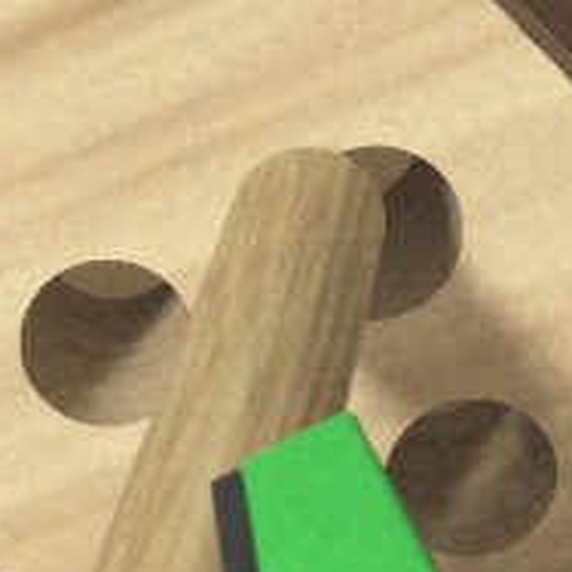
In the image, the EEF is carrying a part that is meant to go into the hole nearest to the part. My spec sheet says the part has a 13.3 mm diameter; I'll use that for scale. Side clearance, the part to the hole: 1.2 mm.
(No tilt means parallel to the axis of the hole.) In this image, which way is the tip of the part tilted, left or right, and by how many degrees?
Right, 10.4 degrees

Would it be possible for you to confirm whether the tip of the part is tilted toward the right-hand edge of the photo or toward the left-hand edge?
It is tilted toward the right-hand edge.

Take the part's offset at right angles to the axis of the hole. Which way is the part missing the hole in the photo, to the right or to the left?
It's missing it to the left.

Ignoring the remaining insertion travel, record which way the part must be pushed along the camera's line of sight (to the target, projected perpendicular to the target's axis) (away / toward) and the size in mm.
Away, 3 mm

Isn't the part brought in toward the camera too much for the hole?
Yes

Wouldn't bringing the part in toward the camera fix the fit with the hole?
No

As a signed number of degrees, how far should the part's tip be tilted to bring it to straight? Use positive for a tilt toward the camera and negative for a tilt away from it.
-2.4°
